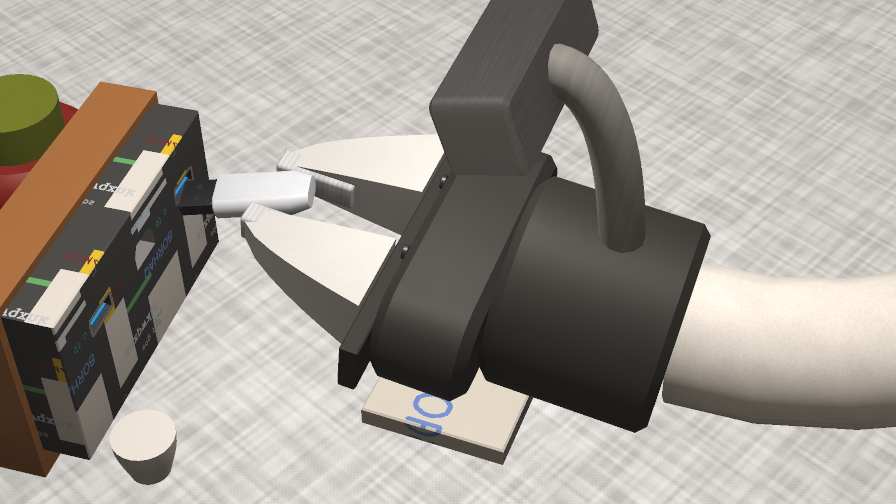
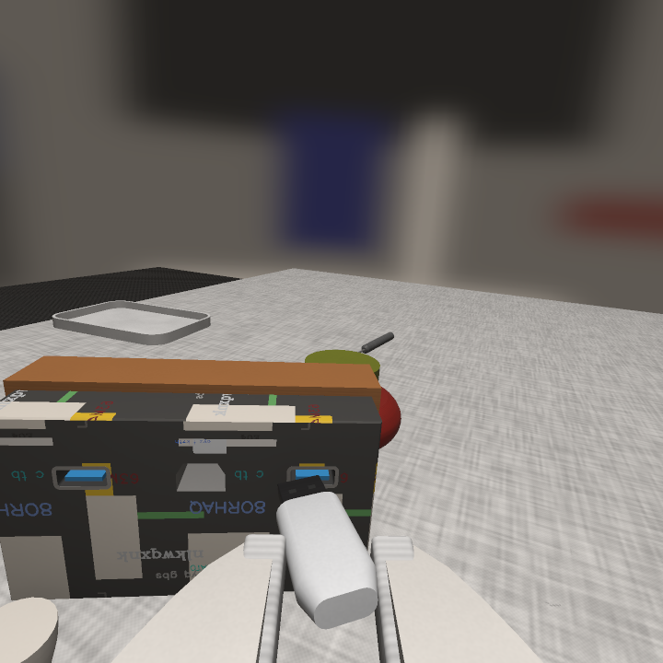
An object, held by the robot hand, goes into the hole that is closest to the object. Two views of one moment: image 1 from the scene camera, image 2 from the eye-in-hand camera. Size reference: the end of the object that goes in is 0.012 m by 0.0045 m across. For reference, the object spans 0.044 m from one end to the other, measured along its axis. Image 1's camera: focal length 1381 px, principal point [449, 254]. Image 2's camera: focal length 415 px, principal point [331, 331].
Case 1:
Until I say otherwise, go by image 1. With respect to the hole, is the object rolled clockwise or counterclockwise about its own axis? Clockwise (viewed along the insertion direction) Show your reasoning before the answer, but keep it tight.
Across its tip, its midline runs from [180, 211] to [187, 185]
Matched to the hole, that would run from [179, 209] to [188, 186]
So it's rolled about 7° counterclockwise
So: Counterclockwise
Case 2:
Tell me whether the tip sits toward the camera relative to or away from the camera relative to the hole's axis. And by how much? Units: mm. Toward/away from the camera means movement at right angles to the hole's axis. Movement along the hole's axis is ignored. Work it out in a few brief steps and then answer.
Image 1: tip at [183, 198], hole at [183, 185]
Image 2: tip at [298, 486], hole at [312, 477]
Let g be the gap along the axis, d the offset away from image 1's camera, and s the offset downward in image 1
s ≈ 4.0 mm
In image 1 it looks 0.7 mm out along the axis: 0.92 g + 0.38 d = 0.7
In image 2 it looks -4.1 mm across the axis (right is positive): 0.63 d - 0.77 s = -4.1
Solving: g = 1.4 mm, d = -1.6 mm
So: Toward, 1.6 mm
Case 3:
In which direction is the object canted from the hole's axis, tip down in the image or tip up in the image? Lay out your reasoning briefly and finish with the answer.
Tip at [183, 198]
30 mm back along its center line: [270, 193]
If it were straight, that would be at [268, 213]
The difference has a component of 20.2 px up in the image
At about 3.03 px/mm, that's 20.2 / 3.03 = 6.7 mm
Its rear end leans asin(6.7 / 30) = 13° that way, so its tip points down in the image
So: Down
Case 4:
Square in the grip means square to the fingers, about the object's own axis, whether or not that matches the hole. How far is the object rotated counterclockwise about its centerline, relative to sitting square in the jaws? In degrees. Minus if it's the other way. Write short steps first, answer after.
Across its tip, its midline runs from [180, 211] to [187, 185]
Square in the fingers, that would run from [179, 209] to [188, 186]
So it's rolled about 6° counterclockwise
So: 6
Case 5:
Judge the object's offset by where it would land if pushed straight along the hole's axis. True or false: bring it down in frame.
False
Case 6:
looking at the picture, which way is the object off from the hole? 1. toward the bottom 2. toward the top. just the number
1
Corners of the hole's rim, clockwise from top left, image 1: [190, 168], [192, 180], [177, 203], [175, 191]
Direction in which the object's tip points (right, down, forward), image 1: [-0.98, 0.04, 0.17]
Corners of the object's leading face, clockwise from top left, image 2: [277, 483], [318, 474], [320, 488], [278, 498]
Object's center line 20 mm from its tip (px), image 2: [315, 528]
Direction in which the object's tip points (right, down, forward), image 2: [-0.27, -0.14, 0.95]
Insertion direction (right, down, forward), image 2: [-0.09, -0.28, 0.95]
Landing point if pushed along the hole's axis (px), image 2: [298, 482]
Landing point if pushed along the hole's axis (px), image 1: [179, 197]
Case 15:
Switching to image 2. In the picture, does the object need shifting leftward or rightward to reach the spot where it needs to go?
It needs shifting rightward.
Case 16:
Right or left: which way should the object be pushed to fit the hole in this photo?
It should be pushed to the right.
